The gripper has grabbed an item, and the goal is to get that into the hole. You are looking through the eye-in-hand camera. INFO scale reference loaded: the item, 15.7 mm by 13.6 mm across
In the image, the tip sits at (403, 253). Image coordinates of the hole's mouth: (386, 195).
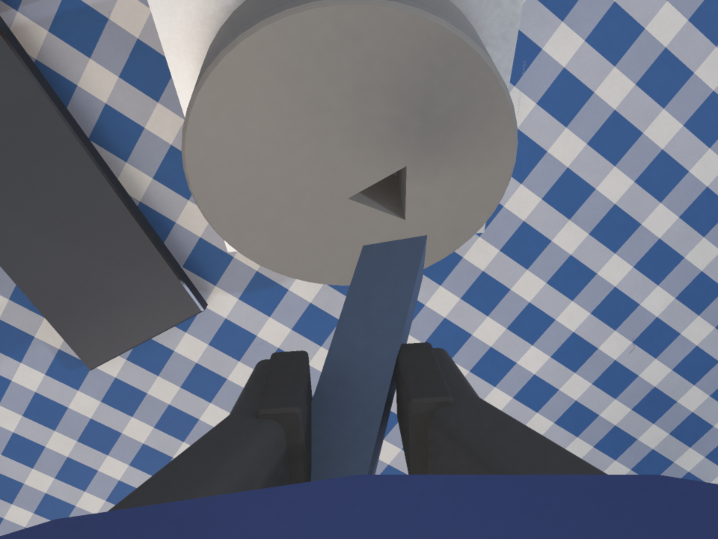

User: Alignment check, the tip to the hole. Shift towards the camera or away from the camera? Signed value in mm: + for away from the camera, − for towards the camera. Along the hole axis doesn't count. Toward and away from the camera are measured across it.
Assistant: +0.2
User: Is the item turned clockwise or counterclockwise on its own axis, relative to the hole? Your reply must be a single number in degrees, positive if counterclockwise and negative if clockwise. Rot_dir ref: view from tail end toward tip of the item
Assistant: -1
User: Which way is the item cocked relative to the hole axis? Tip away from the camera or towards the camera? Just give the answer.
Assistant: towards
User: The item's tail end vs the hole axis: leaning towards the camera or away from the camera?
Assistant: away
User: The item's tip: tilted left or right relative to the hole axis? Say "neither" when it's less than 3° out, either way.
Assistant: right
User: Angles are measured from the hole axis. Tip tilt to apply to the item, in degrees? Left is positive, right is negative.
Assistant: +20°
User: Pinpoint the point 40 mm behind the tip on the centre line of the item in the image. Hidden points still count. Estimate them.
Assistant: (353, 436)
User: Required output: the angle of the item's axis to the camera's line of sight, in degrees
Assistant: 55°
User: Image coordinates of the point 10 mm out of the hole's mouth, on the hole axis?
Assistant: (390, 222)
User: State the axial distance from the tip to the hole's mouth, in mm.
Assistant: 20.9 mm
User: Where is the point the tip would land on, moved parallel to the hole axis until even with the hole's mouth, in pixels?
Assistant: (393, 193)
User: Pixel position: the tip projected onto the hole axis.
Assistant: (396, 255)
